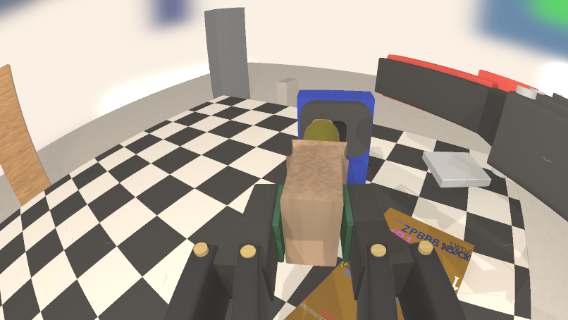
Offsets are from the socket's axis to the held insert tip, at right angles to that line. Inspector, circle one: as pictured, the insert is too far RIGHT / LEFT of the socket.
Left
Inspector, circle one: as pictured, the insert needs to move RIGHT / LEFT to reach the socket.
Right
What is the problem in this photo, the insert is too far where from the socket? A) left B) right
A
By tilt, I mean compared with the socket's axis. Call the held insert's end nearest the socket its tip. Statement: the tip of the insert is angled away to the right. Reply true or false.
true
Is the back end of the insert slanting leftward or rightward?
It slants leftward.
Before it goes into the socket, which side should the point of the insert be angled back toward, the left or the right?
It should be angled back toward the left.
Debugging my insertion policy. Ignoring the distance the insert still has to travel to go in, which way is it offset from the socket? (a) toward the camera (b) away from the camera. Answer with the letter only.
a
